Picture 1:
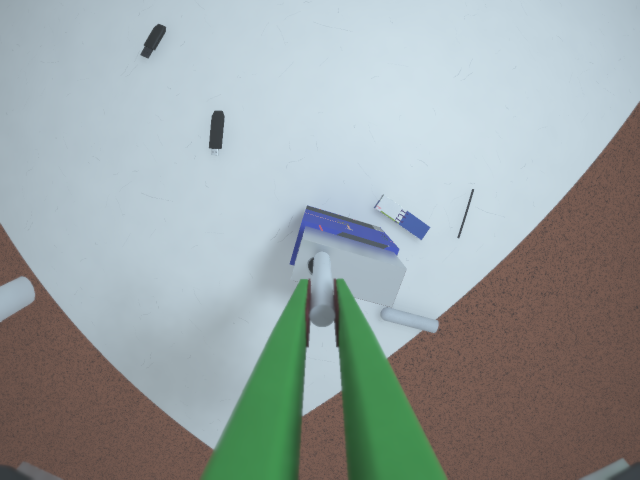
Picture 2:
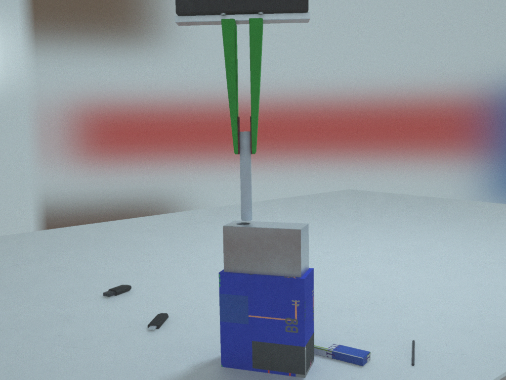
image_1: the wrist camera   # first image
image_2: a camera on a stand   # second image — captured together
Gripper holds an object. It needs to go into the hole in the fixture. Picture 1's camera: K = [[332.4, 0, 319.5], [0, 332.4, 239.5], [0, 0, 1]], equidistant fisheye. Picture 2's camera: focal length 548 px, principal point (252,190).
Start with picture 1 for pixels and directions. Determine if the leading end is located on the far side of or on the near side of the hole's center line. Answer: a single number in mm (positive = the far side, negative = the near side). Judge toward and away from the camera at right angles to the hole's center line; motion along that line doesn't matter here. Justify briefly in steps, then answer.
Picture 1: leading end at (321,259), hole at (317,266)
Picture 2: leading end at (246,220), hole at (243,223)
Let g be the gap along the axis, d the offset away from picture 1's camera, and s the offset to the right in picture 1
s ≈ 3.2 mm
In picture 1 it looks -5.1 mm out along the axis: 0.31 g + 0.95 d - 0.02 s = -5.1
In picture 2 it looks 3.4 mm out along the axis: 0.98 g - 0.17 d - 0.01 s = 3.4
Solving: g = 2.4 mm, d = -6.1 mm
Answer: -6.1
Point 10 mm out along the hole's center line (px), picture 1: (316,271)
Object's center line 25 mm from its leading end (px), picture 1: (322,270)
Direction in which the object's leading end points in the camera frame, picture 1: [0.00, -0.23, 0.97]
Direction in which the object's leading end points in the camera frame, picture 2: [0.02, 0.99, 0.11]
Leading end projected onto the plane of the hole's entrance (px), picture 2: (246,222)
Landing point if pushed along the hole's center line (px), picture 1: (321,258)
